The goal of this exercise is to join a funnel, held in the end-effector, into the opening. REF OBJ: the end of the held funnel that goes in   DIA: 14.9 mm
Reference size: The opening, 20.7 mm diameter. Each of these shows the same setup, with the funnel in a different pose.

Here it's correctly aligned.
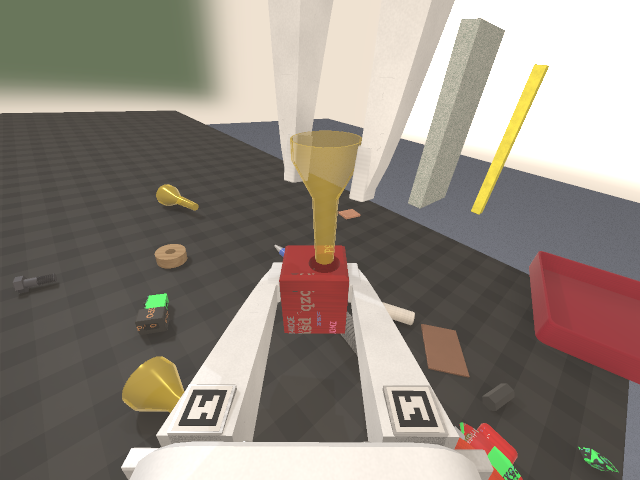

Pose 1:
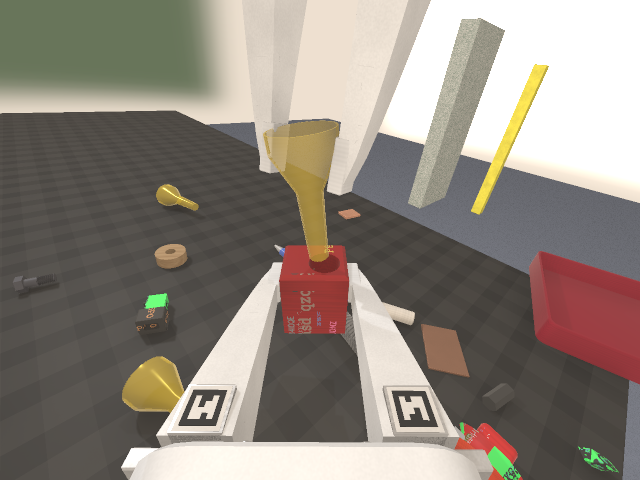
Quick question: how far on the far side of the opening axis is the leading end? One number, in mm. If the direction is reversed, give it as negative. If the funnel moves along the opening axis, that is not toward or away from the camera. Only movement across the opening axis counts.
-4.8
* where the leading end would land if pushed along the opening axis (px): (318, 267)
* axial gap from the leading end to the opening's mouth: 9.1 mm

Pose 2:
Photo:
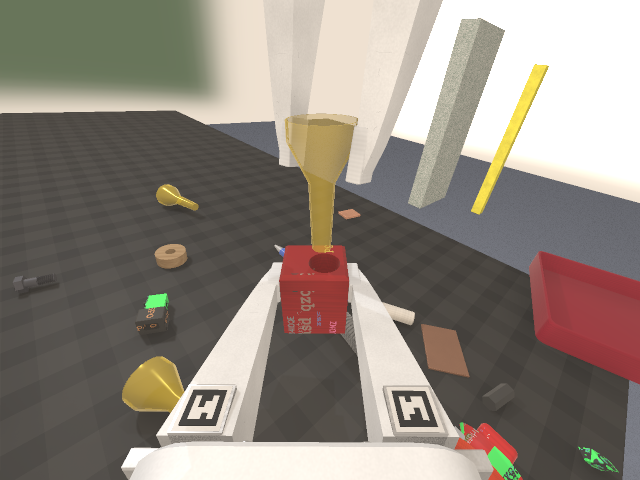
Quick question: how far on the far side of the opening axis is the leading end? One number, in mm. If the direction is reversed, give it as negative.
0.6
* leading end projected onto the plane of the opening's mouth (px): (321, 262)
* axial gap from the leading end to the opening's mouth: 11.9 mm

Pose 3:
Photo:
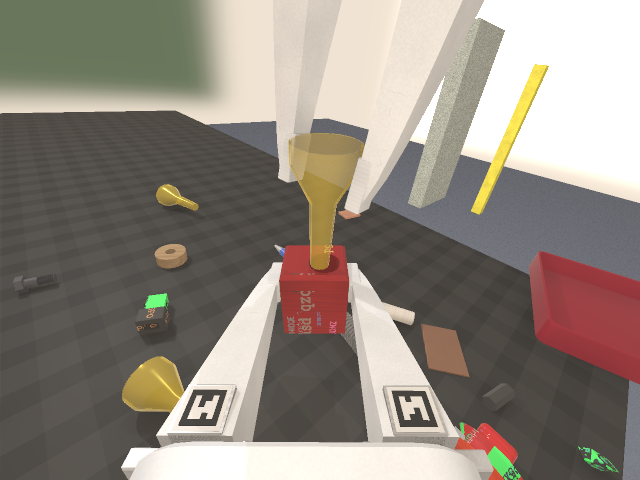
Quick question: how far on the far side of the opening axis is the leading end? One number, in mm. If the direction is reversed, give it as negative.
-4.6
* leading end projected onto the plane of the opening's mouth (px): (319, 267)
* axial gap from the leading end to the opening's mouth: 3.0 mm
